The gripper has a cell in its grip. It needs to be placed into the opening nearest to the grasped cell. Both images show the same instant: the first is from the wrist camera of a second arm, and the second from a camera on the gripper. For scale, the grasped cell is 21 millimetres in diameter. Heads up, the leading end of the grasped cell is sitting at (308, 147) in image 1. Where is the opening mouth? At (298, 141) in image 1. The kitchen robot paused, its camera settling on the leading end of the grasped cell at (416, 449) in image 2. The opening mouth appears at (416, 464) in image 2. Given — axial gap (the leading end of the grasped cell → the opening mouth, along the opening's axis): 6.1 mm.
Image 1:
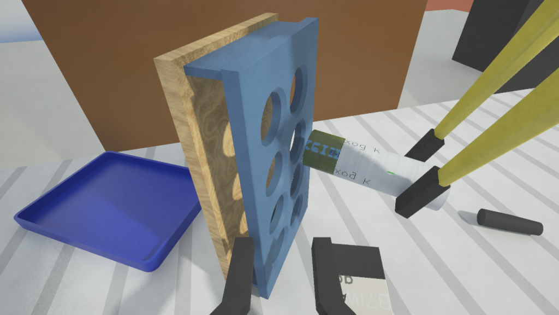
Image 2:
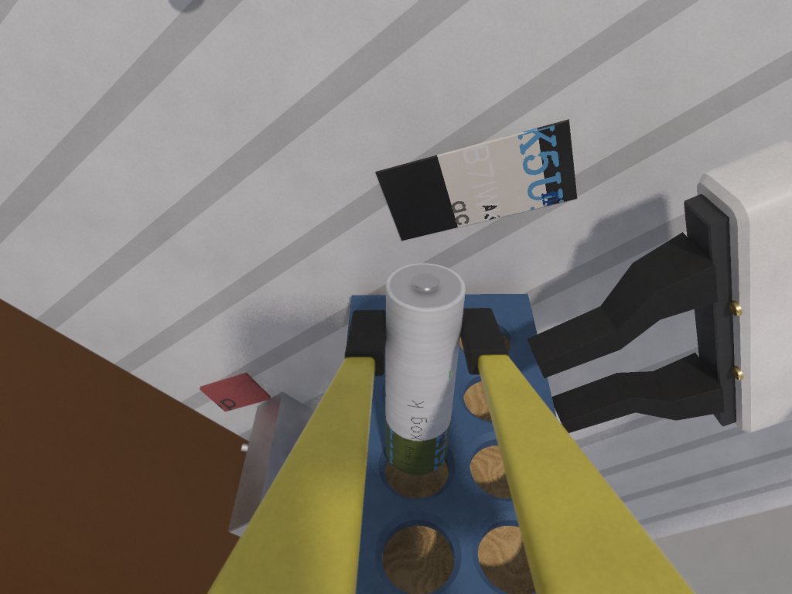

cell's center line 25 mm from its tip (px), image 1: (352, 161)
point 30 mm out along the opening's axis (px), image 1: (352, 153)
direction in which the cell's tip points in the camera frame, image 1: [-0.91, -0.31, 0.27]
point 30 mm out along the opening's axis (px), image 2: (416, 414)
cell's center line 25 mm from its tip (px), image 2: (419, 399)
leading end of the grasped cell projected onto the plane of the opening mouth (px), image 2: (416, 458)
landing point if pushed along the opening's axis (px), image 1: (298, 144)
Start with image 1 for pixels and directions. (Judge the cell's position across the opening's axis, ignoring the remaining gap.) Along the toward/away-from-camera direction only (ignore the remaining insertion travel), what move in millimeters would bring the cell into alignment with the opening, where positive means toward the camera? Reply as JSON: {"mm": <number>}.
{"mm": 1.5}
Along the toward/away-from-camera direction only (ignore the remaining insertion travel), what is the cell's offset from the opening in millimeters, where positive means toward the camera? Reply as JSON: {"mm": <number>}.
{"mm": -1.5}
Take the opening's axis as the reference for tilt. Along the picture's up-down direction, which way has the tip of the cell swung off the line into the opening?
Upward
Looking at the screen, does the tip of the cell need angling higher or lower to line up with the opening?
Lower
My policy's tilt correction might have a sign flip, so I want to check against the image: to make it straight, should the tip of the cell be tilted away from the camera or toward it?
The tip should be tilted away from the camera.
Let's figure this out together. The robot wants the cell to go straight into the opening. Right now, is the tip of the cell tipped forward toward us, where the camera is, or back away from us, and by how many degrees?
Forward toward us, 2 degrees.
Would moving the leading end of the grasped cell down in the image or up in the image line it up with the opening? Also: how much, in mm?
1.8 mm up
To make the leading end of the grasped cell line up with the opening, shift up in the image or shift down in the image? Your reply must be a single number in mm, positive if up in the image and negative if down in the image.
1.8
